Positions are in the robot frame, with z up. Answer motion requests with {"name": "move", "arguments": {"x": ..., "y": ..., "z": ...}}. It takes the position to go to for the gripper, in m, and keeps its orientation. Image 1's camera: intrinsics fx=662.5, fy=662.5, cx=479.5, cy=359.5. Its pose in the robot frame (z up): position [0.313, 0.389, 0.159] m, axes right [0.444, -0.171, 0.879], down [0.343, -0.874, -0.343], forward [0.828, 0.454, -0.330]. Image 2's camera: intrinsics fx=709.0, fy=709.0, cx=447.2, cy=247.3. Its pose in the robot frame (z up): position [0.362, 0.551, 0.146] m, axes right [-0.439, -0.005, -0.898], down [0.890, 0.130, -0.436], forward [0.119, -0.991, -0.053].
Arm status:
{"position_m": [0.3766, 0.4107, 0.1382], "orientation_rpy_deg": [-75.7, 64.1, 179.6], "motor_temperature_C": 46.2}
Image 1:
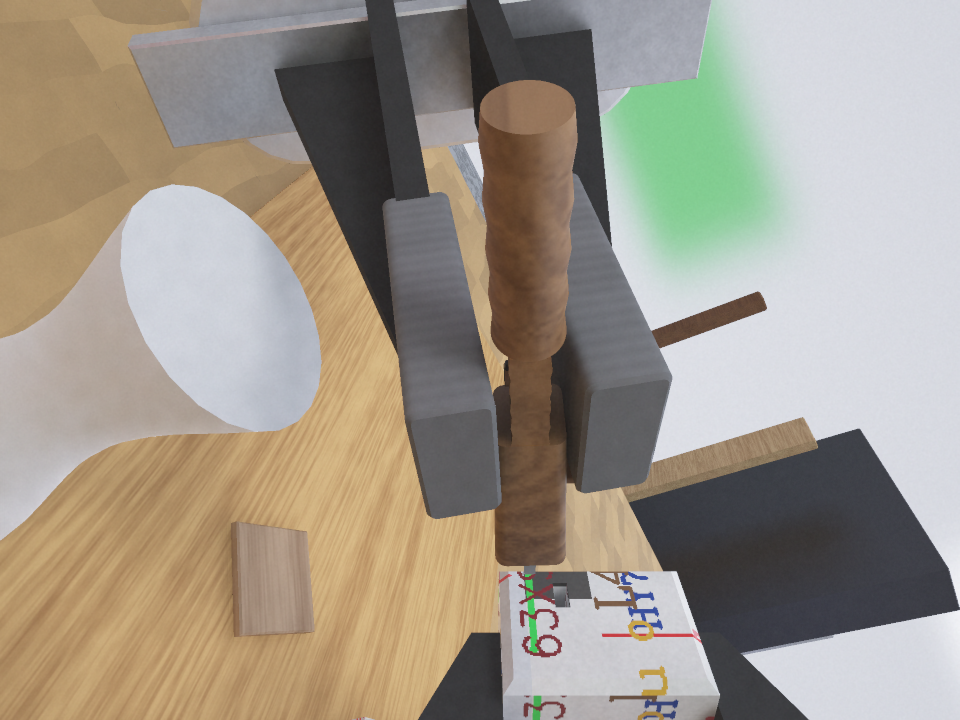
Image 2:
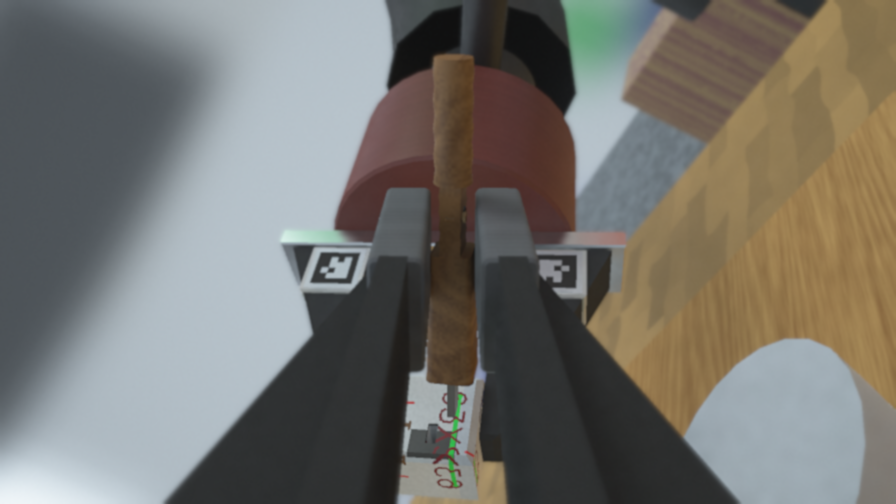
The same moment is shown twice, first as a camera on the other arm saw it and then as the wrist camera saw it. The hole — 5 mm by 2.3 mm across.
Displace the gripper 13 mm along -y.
{"name": "move", "arguments": {"x": 0.3766, "y": 0.3977, "z": 0.1382}}
